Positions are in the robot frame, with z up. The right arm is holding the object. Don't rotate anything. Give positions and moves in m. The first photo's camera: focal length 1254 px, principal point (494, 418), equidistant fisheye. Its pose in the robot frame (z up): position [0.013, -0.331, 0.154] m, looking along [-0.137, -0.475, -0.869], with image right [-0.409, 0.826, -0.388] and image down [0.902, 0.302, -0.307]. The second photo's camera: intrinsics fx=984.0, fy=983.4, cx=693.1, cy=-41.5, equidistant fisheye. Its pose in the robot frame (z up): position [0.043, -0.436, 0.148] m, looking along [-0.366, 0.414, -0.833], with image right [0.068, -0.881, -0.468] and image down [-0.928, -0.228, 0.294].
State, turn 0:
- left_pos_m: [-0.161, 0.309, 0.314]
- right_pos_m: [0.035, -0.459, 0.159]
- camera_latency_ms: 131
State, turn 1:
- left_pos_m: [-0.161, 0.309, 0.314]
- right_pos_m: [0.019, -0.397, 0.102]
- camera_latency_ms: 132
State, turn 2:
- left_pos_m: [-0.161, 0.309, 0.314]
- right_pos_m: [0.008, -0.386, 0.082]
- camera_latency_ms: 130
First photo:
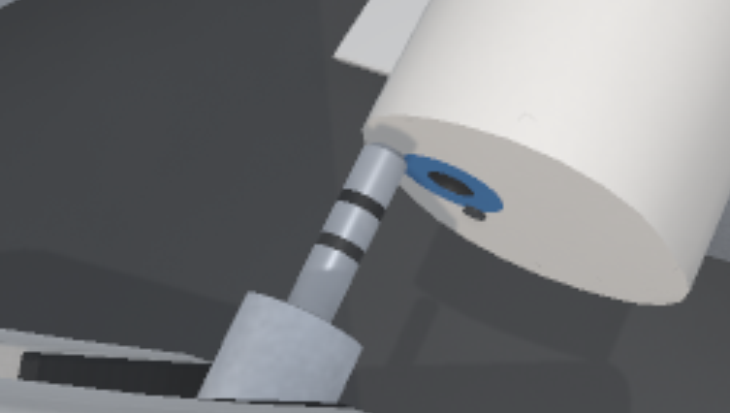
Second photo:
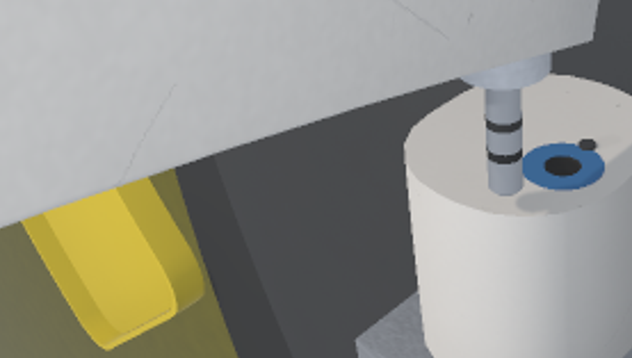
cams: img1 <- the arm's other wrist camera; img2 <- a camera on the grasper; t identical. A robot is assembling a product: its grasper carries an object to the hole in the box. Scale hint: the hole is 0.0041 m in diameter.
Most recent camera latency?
130 ms
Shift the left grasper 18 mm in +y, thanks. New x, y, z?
[-0.161, 0.327, 0.314]
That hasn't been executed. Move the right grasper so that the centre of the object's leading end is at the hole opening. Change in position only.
[-0.002, 0.000, -0.009]
